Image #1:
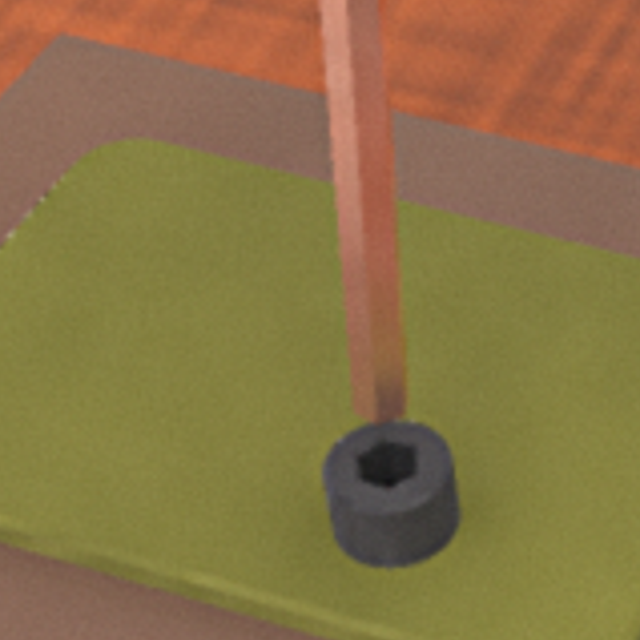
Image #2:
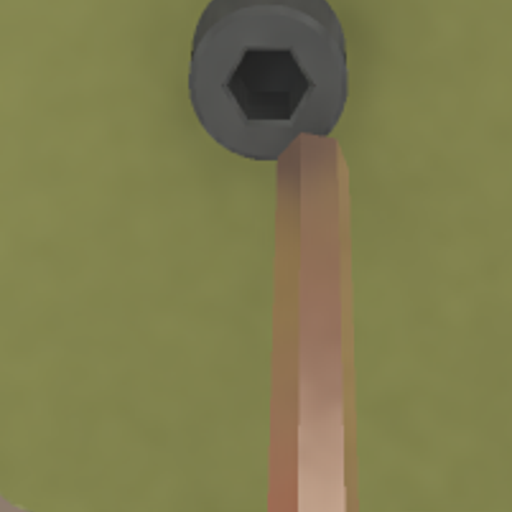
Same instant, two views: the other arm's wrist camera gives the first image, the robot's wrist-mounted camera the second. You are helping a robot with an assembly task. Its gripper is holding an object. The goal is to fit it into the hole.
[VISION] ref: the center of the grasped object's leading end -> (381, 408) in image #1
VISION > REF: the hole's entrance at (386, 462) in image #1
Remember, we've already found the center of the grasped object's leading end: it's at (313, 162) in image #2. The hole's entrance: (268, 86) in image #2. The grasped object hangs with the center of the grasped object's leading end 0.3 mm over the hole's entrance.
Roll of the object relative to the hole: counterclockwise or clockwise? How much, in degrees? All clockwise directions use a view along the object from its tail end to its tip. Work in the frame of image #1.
clockwise, 11°
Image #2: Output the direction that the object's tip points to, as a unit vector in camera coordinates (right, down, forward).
[0.00, -0.65, 0.76]
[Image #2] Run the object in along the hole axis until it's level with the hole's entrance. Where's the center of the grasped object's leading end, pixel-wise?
(313, 160)
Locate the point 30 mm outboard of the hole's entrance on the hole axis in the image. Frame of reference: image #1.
(331, 136)
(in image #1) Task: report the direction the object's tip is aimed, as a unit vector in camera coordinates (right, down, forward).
[-0.04, 0.79, 0.62]
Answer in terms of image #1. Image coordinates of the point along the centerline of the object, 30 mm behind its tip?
(356, 55)
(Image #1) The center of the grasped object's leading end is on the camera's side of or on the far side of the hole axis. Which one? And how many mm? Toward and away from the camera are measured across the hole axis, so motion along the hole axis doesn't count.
far side, 5.2 mm
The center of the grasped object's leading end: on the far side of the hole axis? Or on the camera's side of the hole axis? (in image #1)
far side
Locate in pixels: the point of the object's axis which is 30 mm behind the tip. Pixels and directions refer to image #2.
(313, 456)
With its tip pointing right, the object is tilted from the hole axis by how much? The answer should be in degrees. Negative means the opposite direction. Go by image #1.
-4
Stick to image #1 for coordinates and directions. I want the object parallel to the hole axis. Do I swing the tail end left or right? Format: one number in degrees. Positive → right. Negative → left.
-4
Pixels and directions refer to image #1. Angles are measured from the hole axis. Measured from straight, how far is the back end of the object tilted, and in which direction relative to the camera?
5°, away from the camera
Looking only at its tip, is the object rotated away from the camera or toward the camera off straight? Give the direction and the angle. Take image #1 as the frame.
Toward the camera, 5°
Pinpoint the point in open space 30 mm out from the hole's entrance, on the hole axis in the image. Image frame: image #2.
(264, 303)
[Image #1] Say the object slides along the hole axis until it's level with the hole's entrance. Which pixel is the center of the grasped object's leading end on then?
(382, 411)
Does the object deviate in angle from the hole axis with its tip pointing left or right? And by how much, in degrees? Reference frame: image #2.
right, 1°
